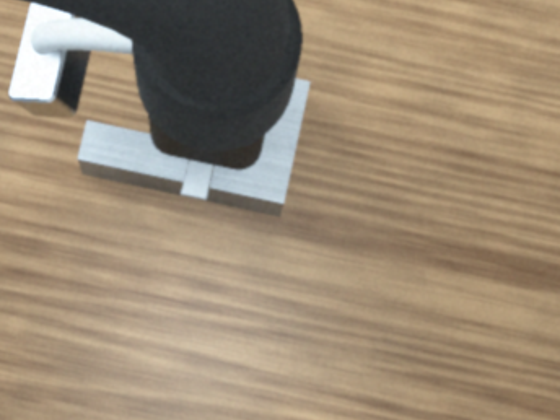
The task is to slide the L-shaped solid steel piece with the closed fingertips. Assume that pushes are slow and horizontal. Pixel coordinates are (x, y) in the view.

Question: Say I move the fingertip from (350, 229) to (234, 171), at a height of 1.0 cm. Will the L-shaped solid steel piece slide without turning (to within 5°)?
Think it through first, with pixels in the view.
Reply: In the view, it goes mostly left.
The center of mass is at (213, 157).
The push's line passes through the center of mass.
Pushing left, through the center of mass, slides it with almost no turn.
Answer: Yes.
